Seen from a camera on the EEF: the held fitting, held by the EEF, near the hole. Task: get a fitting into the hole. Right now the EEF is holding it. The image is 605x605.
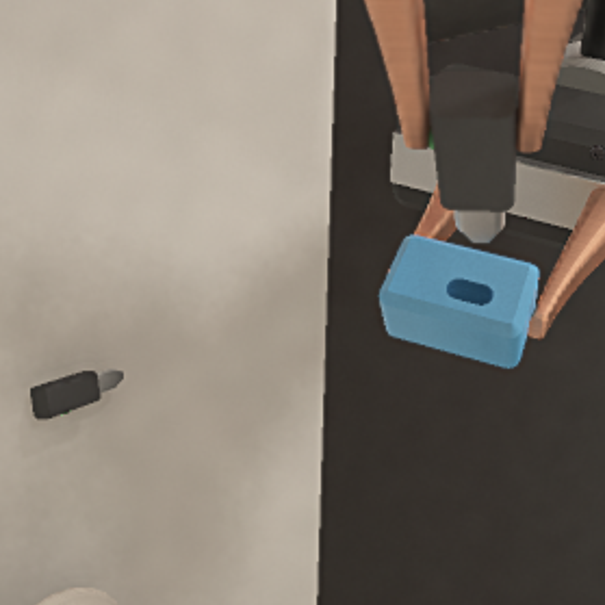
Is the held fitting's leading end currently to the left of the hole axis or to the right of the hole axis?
right
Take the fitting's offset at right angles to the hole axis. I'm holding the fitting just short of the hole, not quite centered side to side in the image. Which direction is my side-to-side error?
Rightward.
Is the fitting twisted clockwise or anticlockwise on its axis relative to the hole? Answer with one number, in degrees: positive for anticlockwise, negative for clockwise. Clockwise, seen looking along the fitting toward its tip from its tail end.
+13
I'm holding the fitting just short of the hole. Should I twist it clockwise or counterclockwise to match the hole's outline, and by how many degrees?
Clockwise, 13 degrees.
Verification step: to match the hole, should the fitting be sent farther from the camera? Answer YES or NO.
YES
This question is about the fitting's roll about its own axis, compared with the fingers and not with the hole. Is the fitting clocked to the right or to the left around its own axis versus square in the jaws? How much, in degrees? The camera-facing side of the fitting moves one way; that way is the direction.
left, 2°
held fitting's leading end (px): (480, 239)
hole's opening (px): (469, 291)
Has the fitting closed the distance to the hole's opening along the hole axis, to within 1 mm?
no
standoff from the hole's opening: 24.4 mm
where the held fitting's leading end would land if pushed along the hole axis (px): (481, 300)
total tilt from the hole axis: 2°
